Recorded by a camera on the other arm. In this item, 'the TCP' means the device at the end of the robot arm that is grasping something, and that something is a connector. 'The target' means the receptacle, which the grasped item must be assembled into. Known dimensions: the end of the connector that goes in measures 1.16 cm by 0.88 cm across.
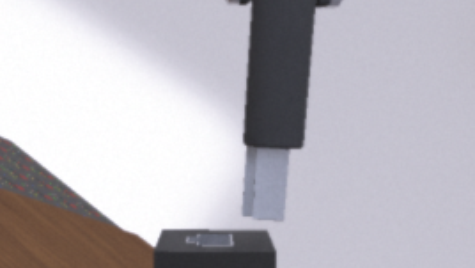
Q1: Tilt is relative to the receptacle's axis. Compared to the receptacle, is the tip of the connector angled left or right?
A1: Left.
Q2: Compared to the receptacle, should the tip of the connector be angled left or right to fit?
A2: Right.
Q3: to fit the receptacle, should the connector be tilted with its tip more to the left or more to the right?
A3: right
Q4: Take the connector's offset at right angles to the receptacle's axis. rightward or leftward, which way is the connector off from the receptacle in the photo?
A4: rightward
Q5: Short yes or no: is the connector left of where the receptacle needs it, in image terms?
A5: No
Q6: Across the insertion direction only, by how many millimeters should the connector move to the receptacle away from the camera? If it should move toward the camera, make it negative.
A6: -5.0 mm
